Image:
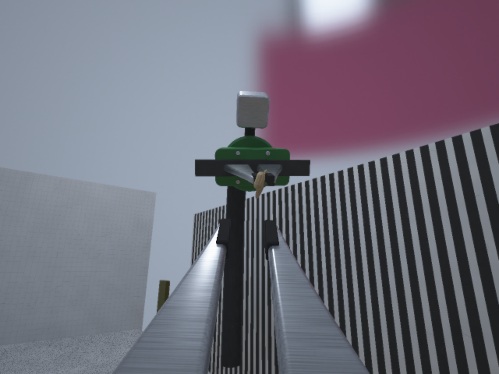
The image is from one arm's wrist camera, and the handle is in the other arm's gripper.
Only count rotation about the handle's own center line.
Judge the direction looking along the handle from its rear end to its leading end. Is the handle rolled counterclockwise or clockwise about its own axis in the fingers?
Counterclockwise
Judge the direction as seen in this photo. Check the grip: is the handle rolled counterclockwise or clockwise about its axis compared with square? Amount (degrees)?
20 deg clockwise
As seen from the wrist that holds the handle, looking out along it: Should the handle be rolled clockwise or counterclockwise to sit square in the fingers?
Clockwise
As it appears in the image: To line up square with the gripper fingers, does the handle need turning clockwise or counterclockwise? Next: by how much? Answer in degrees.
20 deg counterclockwise
